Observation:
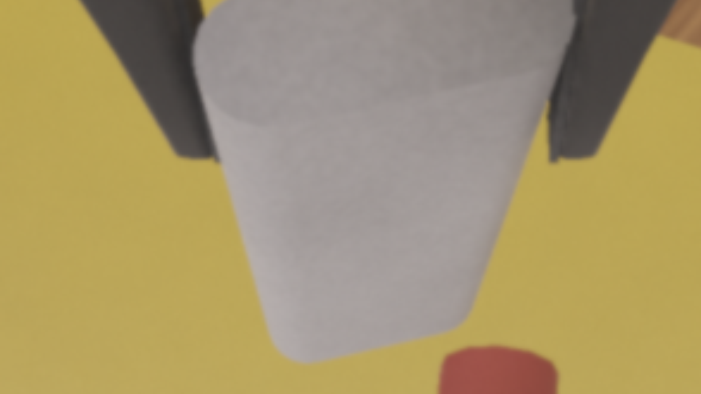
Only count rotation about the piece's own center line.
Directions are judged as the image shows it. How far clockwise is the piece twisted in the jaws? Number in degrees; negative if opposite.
-14
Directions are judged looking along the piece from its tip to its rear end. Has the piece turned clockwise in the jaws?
Yes
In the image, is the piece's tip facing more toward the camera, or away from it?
Away
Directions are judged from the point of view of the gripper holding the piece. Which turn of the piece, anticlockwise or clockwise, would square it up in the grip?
Clockwise
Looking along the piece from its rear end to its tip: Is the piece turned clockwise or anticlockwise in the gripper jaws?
Anticlockwise
